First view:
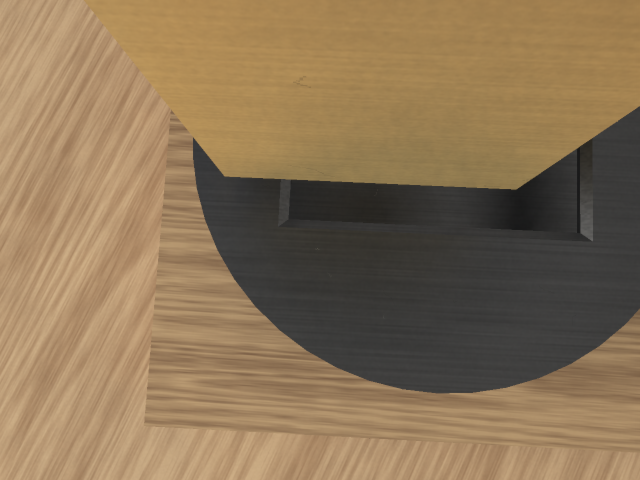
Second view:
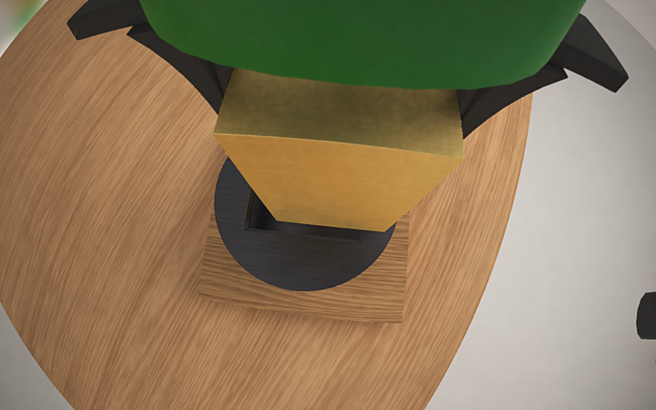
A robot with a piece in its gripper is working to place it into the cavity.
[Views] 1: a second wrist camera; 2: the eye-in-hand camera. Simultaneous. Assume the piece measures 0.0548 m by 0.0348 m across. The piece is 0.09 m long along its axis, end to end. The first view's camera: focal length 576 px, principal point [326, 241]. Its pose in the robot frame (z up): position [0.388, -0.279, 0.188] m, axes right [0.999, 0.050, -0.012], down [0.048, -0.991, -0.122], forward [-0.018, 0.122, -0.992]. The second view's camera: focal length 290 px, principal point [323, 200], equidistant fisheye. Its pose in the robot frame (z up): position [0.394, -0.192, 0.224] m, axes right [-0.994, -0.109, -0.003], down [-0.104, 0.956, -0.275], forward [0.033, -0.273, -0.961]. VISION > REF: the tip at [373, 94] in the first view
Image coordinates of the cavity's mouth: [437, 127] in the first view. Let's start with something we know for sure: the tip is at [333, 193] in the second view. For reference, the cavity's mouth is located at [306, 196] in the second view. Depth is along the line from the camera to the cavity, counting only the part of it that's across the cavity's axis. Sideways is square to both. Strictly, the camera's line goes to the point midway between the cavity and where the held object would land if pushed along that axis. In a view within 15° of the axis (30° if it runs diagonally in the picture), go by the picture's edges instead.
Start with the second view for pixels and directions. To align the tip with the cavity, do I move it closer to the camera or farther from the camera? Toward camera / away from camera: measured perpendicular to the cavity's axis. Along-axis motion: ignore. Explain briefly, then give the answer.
The second view: tip at [333, 193], cavity at [306, 196]
The first view: tip at [373, 94], cavity at [437, 127]
Let g be the gap along the axis, d the offset away from the second view's camera, and s the offset to the right in the second view
s ≈ 14.7 mm
In the second view it looks -1.0 mm out along the axis: 0.29 g + 0.95 d - 0.15 s = -1.0
In the first view it looks -0.2 mm out along the axis: 0.35 g - 0.75 d - 0.55 s = -0.2
Solving: g = 15.3 mm, d = -3.4 mm
=> Farther
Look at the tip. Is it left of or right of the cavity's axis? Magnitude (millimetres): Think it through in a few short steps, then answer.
Tip at [333, 193], cavity at [306, 196]
Gap along the axis ≈ 15.1 mm
Pushed straight in, it lands at [333, 201]
Its miss has a component of 25.9 px right
Scale that way ≈ 1.77 px/mm
Offset = 25.9 / 1.77 = 14.6 mm
=> 14.6 mm right
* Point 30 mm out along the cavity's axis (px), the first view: [470, 70]
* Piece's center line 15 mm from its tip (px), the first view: [379, 60]
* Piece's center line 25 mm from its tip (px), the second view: [335, 176]
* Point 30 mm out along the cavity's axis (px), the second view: [303, 178]
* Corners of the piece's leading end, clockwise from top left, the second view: [286, 157], [387, 168], [384, 231], [276, 220]
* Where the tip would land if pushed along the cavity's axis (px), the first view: [368, 120]
